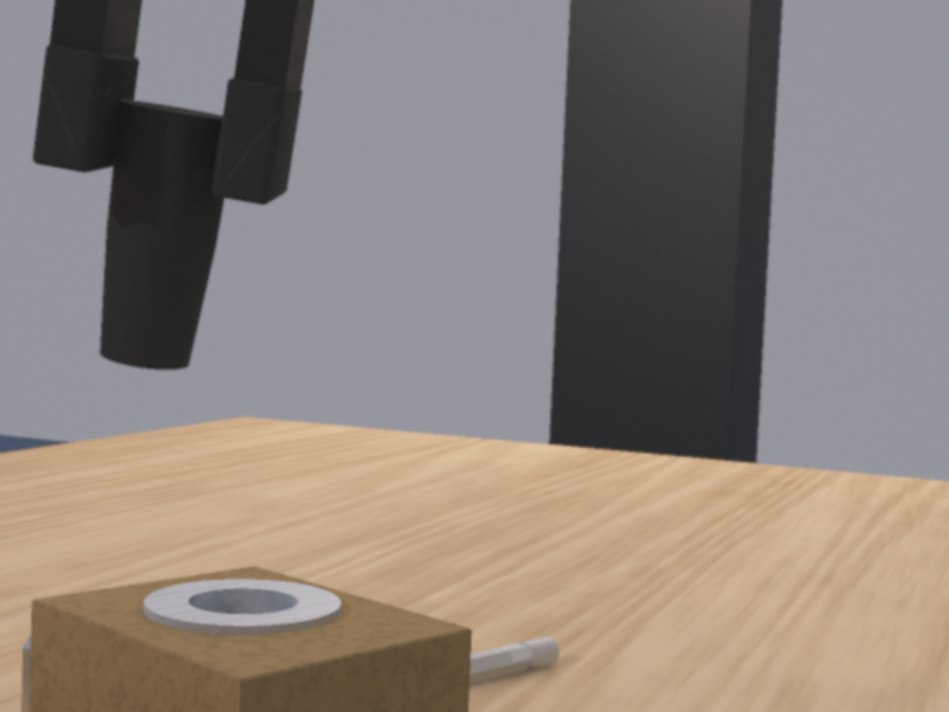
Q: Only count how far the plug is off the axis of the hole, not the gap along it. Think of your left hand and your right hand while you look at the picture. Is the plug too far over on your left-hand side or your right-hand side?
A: It's too far over on the left-hand side.

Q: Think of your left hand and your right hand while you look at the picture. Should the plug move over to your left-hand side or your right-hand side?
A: It should move over to the right-hand side.

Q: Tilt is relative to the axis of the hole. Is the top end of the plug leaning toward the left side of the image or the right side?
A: Right side

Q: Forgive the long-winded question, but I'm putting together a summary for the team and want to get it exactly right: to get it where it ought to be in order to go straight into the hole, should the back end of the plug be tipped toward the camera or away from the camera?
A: Away
